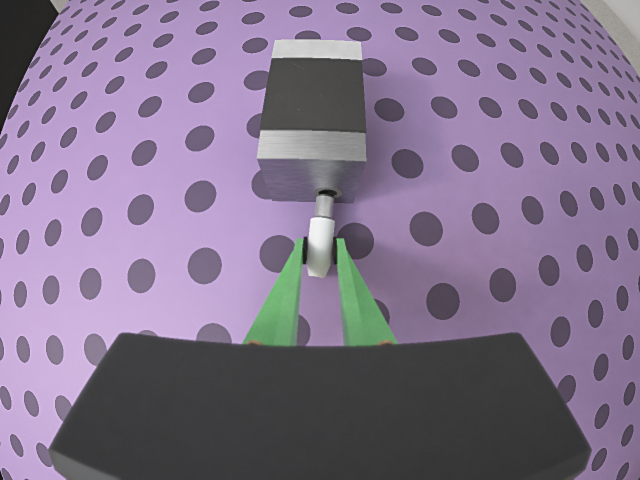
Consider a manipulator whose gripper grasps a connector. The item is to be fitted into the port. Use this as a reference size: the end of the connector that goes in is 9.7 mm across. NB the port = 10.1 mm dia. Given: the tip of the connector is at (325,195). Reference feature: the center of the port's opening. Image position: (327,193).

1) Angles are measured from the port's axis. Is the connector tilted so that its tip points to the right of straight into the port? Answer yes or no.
yes

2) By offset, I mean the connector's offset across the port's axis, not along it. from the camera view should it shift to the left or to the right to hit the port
to the right

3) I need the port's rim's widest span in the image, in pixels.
19 px

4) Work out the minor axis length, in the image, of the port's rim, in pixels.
7 px

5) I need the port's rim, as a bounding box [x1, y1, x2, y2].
[318, 189, 337, 196]

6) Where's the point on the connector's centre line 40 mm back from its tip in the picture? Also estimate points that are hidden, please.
(317,268)

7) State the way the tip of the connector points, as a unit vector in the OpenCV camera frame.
[0.10, -0.98, 0.15]

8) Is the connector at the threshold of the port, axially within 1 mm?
yes

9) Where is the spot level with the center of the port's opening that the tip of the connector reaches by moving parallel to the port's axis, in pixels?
(325,195)

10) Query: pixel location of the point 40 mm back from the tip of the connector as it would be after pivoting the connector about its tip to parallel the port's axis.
(323,268)
